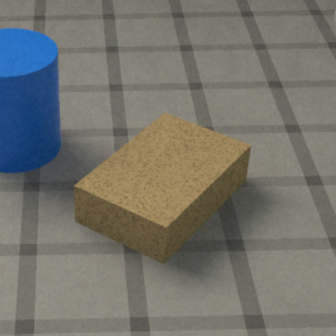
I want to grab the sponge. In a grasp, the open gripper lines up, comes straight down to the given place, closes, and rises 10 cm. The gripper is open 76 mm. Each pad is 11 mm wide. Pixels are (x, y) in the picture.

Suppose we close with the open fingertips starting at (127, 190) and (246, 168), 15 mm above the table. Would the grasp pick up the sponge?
No.
